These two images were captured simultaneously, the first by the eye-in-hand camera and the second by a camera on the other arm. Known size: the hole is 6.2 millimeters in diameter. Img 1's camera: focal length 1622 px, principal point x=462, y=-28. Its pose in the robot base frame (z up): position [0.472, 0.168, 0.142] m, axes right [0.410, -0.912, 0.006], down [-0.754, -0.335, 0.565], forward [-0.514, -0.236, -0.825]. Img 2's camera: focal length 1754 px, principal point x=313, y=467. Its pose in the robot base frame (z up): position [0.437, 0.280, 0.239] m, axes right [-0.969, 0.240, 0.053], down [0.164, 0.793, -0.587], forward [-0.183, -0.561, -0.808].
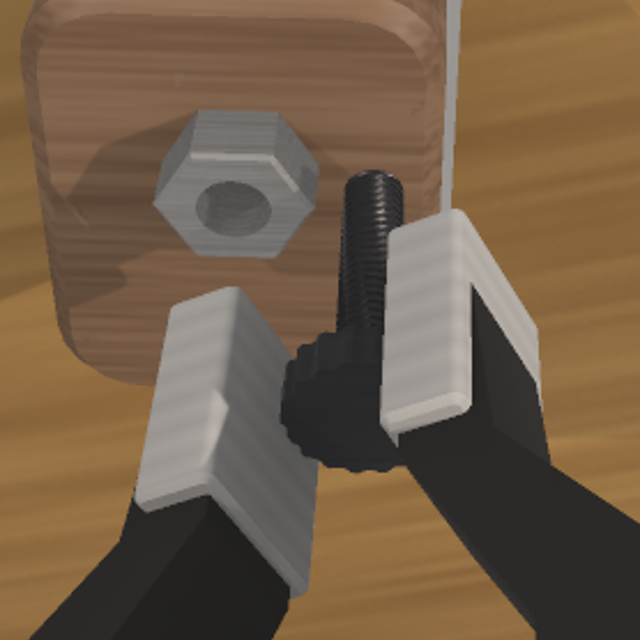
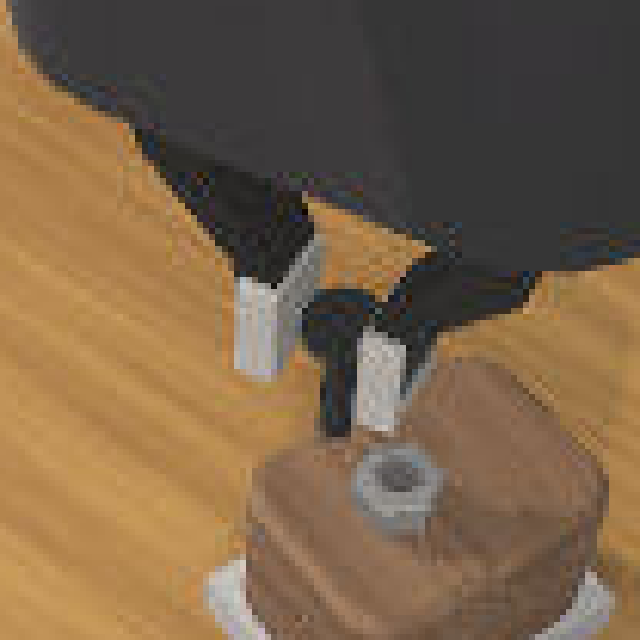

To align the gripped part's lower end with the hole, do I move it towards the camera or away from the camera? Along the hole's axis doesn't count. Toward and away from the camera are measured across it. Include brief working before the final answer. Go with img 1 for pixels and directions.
Img 1: leading end at x=373, y=190, hole at x=233, y=209
Img 2: leading end at x=334, y=428, hole at x=398, y=476
Let g be the gap along the axis, d the offset away from img 1's camera, and s the offset to the right in img 1
s ≈ 11.1 mm
In img 1 it looks -3.1 mm out along the axis: 0.69 g + 0.73 d - 0.04 s = -3.1
In img 2 it looks -10.0 mm across the axis (right is positive): 0.78 d - 0.63 s = -10.0
Solving: g = 0.2 mm, d = -3.9 mm
=> away

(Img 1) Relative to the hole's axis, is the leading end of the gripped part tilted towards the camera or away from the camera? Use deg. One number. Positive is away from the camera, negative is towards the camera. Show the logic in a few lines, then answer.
Leading end at x=373, y=190
20 mm back along its center line: x=367, y=384
If it were straight, that would be at x=362, y=381
The difference has a component of 3.0 px away from the camera
At about 9.62 px/mm, that's 3.0 / 9.62 = 0.3 mm
Its rear end leans asin(0.3 / 20) = 1° that way, so its leading end points towards the camera
=> -1
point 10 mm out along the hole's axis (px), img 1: x=219, y=299
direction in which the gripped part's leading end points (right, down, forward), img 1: [-0.02, -0.58, 0.81]
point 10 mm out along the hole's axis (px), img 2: x=405, y=432
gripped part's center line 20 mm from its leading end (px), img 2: x=344, y=333
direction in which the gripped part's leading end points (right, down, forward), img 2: [-0.06, 0.61, 0.79]
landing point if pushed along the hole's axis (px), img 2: x=334, y=429
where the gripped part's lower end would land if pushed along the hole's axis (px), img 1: x=374, y=188
